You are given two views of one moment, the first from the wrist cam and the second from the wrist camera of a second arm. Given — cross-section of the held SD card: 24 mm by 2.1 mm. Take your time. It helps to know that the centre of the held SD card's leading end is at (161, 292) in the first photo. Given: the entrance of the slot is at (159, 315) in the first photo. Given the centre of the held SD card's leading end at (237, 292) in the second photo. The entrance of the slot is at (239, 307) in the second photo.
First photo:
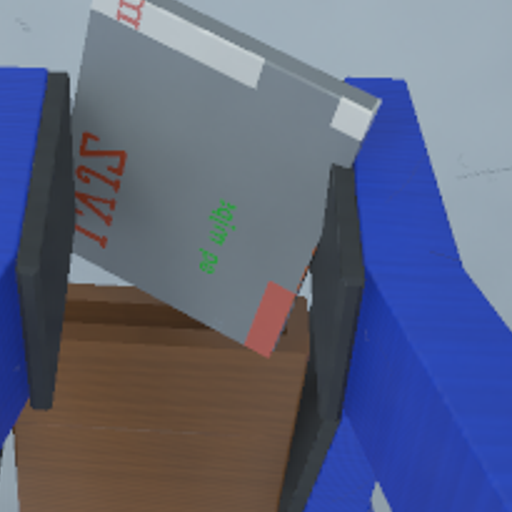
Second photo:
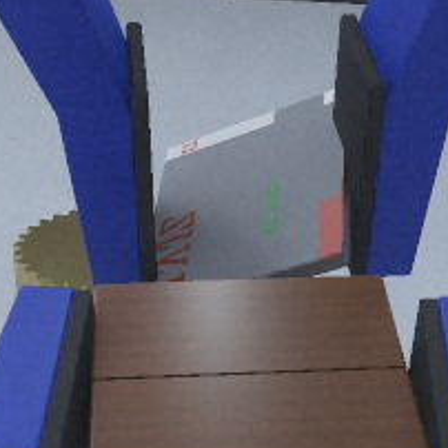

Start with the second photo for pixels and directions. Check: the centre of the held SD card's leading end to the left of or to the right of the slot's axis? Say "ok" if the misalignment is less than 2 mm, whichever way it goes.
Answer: ok
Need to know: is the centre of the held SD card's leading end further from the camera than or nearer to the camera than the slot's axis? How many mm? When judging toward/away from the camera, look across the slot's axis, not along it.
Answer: 0 mm
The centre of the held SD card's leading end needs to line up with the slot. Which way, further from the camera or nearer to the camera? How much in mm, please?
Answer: 0 mm
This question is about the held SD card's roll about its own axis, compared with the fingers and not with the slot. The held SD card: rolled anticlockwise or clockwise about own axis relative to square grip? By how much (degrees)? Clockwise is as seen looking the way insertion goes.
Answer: 25° clockwise
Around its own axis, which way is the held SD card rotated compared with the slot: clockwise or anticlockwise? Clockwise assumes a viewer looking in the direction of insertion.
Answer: clockwise
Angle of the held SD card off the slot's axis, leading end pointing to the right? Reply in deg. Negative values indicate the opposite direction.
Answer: -9
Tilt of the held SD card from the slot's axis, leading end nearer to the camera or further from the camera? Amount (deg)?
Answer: 2° further
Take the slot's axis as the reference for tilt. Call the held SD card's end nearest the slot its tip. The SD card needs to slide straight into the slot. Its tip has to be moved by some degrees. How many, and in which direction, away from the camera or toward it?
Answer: 2 degrees, toward the camera.
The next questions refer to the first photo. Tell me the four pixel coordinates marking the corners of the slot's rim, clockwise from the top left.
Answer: (33, 297), (285, 311), (286, 334), (30, 320)
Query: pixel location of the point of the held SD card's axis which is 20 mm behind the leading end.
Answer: (204, 146)
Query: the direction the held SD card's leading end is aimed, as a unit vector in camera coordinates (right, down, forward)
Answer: [-0.19, 0.66, 0.72]
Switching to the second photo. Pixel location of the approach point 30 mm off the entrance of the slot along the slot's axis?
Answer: (221, 152)
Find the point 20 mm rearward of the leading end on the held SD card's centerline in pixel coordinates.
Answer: (250, 180)
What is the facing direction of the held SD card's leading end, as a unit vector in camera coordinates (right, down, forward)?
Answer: [-0.08, 0.73, -0.68]
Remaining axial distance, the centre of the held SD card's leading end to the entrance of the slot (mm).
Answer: 3 mm
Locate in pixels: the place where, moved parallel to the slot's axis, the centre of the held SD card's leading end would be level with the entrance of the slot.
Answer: (239, 310)
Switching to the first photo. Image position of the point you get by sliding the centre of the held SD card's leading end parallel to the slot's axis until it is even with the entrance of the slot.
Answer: (160, 313)
